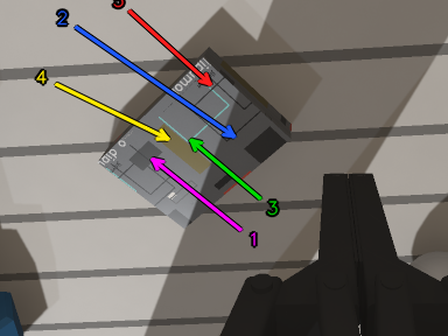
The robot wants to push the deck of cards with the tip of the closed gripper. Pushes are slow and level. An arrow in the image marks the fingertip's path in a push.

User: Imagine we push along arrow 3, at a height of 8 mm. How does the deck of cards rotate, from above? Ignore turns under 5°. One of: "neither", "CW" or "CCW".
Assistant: neither
